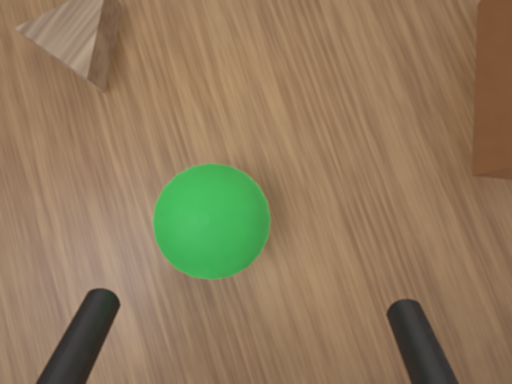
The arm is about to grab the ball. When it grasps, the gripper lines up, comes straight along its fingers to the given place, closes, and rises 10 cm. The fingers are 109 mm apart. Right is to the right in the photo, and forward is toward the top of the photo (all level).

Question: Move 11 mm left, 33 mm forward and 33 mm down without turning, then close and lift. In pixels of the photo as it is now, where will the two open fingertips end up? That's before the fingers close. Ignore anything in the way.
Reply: (129, 219) and (336, 226)

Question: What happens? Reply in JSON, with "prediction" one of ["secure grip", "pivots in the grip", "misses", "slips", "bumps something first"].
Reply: {"prediction": "secure grip"}

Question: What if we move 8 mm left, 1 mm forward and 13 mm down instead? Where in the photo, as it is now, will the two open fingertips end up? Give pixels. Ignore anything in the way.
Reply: (116, 288) and (357, 297)
